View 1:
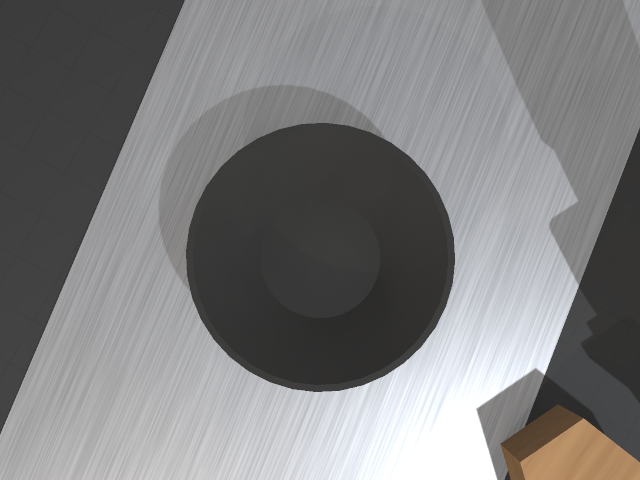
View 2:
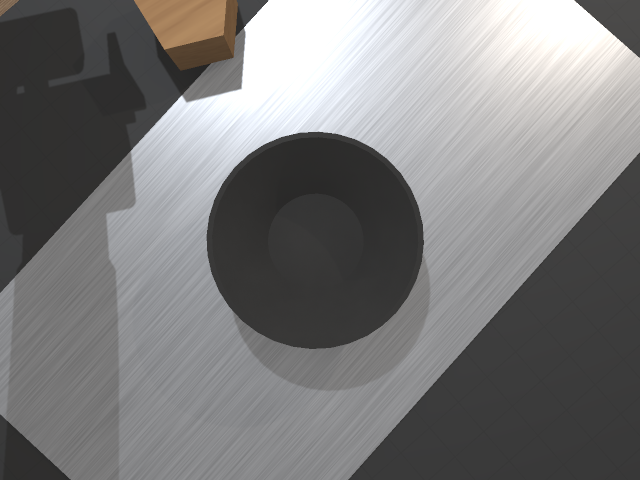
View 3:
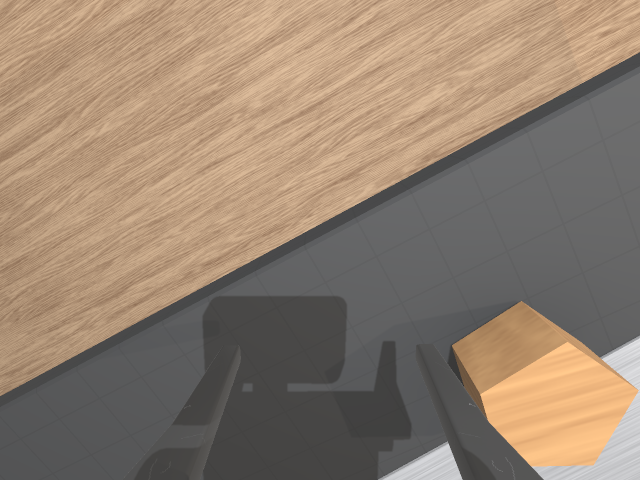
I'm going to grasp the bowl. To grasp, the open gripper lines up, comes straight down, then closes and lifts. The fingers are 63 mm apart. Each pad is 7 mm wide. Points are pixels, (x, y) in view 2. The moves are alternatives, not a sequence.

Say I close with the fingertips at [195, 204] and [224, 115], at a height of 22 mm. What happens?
The fingers miss it, and close on air.

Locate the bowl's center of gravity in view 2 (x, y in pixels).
[315, 240]

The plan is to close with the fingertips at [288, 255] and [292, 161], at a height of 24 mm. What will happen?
A finger hits the bowl on the way in.
